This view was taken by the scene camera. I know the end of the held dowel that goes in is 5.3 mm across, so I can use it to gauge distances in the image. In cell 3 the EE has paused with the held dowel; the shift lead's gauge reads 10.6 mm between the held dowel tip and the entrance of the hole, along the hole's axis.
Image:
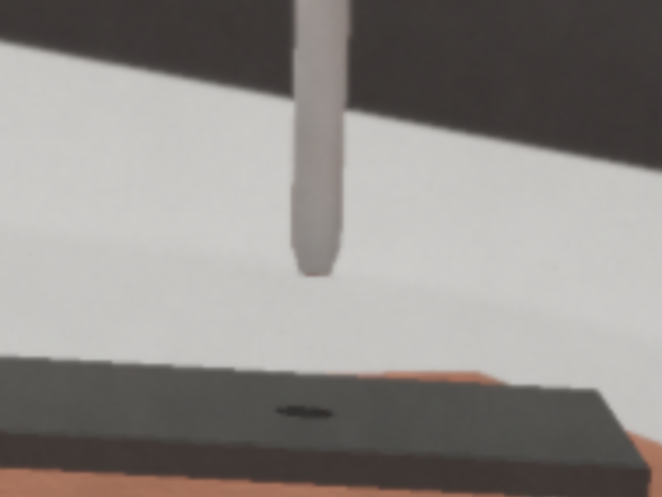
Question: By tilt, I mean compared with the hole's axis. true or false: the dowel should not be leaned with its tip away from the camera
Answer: false
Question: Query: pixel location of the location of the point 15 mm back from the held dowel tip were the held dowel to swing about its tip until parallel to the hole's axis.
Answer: (325, 128)
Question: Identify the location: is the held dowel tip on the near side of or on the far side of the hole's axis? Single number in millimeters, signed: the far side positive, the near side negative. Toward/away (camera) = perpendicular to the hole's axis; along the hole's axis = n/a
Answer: 20
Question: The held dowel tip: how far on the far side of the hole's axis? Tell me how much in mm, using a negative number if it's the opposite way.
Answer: 20
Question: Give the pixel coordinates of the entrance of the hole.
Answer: (305, 412)
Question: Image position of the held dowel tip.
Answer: (315, 274)
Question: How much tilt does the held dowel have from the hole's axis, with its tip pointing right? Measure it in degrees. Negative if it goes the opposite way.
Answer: 2.5
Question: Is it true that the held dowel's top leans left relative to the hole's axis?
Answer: Yes
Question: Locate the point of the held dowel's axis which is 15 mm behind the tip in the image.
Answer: (319, 127)
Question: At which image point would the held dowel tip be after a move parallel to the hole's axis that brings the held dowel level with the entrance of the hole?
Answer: (308, 377)
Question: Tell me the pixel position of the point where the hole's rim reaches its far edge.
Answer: (305, 406)
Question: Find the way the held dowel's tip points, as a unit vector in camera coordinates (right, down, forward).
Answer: [-0.03, 1.00, 0.06]
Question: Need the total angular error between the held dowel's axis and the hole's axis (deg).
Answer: 13.1°
